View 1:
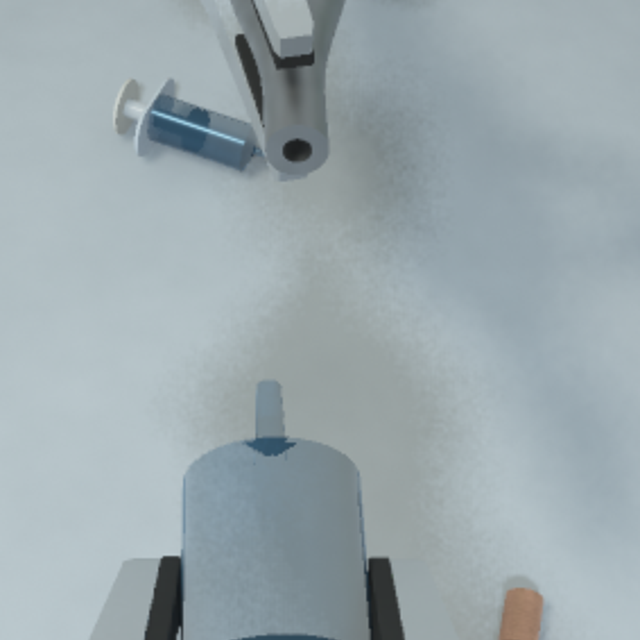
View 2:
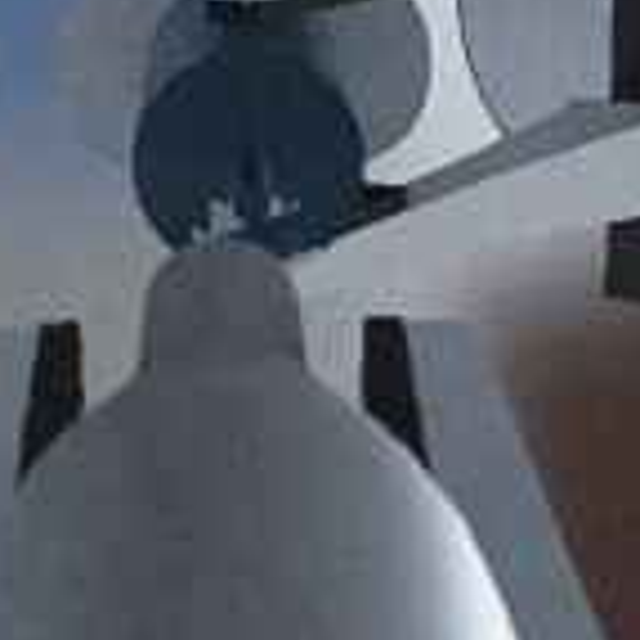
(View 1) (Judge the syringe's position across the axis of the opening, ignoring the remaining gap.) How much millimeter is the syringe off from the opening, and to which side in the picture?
5.5 mm to the left

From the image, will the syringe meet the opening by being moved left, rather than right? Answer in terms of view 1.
No

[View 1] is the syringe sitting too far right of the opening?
no

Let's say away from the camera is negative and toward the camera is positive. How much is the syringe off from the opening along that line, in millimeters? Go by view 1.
+2.9 mm

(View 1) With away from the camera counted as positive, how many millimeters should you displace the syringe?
2.9 mm

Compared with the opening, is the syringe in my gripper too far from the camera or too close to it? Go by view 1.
It's too close to the camera.
